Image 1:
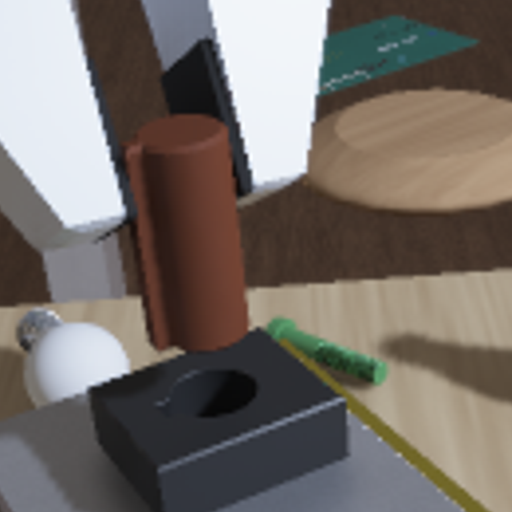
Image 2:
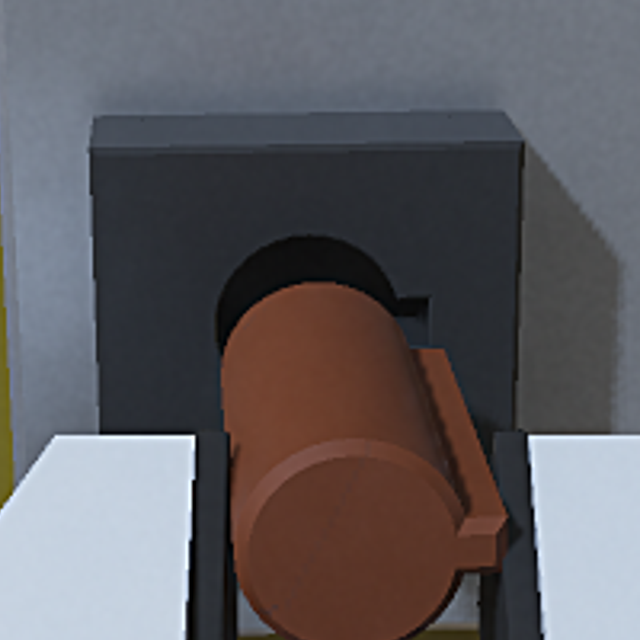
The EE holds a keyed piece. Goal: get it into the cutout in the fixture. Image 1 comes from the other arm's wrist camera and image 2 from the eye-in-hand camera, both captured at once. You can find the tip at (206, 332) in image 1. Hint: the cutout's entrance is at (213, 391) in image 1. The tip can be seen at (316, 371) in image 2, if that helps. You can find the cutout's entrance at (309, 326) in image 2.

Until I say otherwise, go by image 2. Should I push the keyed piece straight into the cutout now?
Yes. It's lined up and straight, so slide it straight in.
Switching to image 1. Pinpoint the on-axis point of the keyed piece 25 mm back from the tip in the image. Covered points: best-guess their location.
(182, 152)
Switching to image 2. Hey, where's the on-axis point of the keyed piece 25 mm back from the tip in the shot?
(348, 531)
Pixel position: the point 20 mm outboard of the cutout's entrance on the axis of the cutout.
(330, 434)
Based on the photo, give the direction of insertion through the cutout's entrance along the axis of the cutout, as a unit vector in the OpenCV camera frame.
[-0.07, -0.34, 0.94]
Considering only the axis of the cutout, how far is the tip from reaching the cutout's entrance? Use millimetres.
9.2 mm
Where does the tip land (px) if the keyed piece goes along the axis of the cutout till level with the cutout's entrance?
(307, 325)
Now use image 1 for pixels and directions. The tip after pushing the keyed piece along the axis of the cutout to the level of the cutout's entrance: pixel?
(214, 391)
